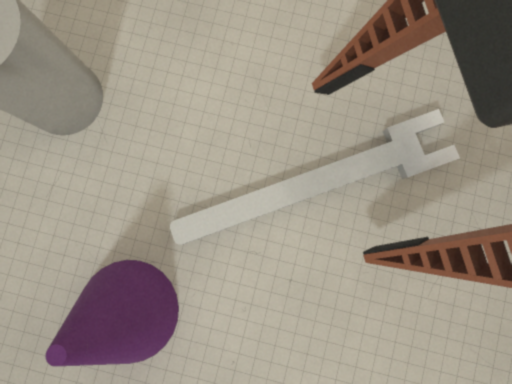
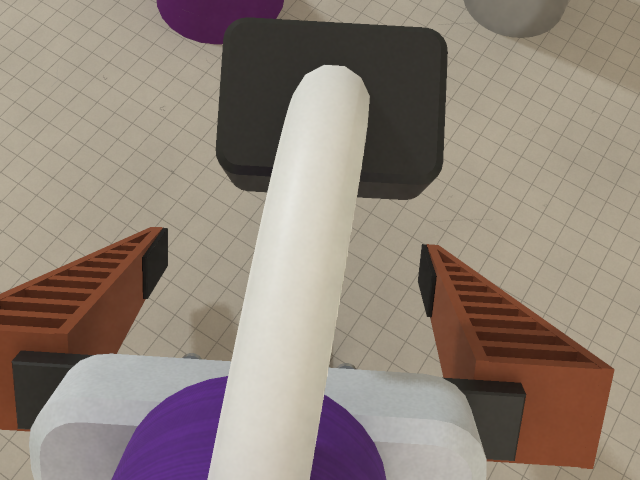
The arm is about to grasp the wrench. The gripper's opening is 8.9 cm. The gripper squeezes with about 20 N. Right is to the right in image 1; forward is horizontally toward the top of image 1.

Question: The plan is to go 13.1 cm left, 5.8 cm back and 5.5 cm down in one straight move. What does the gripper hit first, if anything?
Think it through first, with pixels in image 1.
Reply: Path of the gripper's tip: (344, 169) to (134, 268)
Height above the table: 2.3 cm to -3.2 cm
After 5.1 cm, a finger hits the table at (295, 285).
Answer: The table
